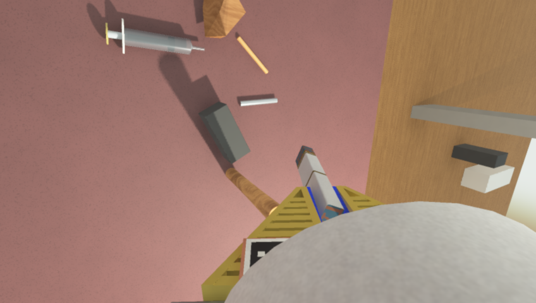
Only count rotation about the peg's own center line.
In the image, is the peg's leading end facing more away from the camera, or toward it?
Away
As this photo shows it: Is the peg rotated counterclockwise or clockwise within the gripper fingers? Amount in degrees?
21.3° clockwise
